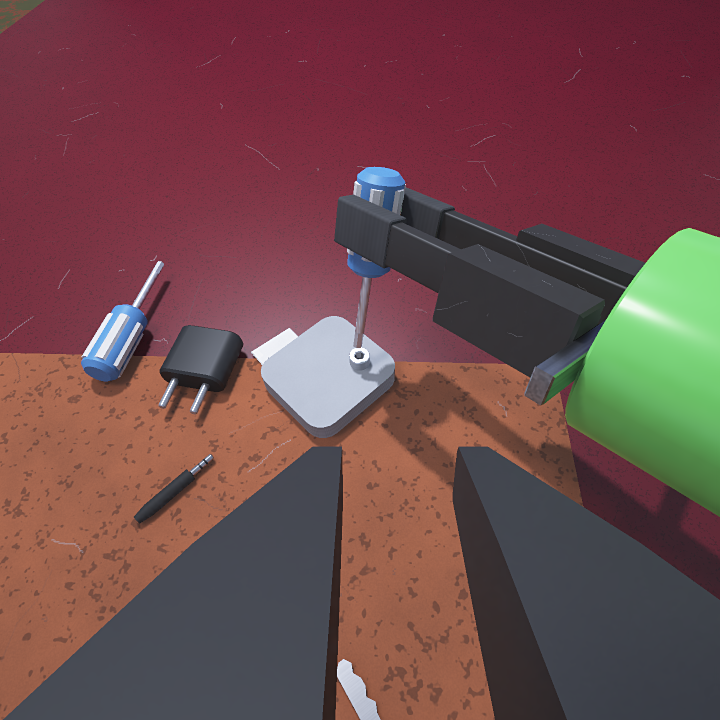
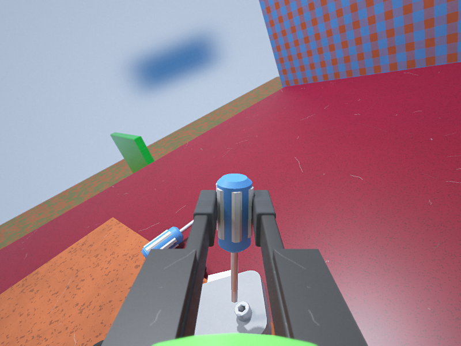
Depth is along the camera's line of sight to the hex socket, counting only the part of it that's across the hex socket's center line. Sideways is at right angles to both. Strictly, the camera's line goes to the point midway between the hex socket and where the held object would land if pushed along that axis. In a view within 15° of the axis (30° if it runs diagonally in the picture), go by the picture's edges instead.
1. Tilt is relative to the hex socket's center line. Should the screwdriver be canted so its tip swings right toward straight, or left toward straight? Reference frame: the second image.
Right
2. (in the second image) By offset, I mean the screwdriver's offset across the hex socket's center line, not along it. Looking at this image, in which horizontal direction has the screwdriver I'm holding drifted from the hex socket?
To the left.
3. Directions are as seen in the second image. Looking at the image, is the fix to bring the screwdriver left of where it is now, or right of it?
The fix is to bring it right.
